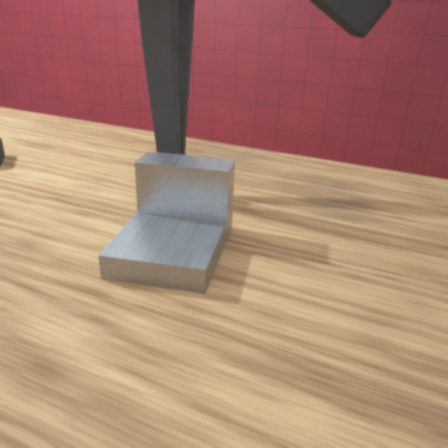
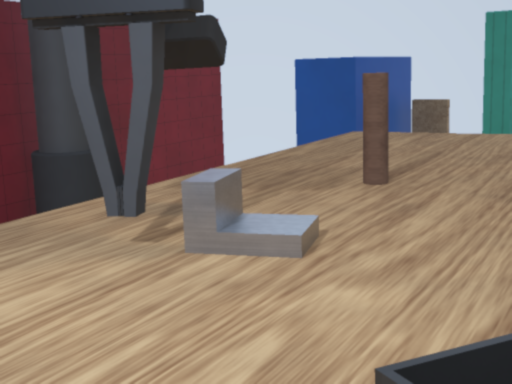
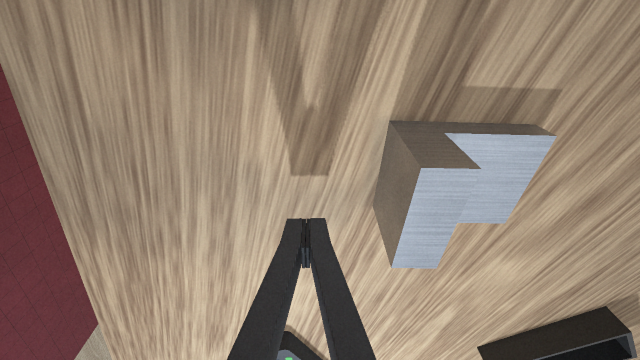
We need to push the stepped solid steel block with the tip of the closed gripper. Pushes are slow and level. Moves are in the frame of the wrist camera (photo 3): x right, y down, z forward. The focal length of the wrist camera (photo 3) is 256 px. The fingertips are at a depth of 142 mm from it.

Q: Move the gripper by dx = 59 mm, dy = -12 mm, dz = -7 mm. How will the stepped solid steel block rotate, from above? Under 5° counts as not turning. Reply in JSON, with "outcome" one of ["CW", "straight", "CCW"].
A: {"outcome": "CCW"}

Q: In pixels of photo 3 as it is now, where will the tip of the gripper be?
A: [416, 208]
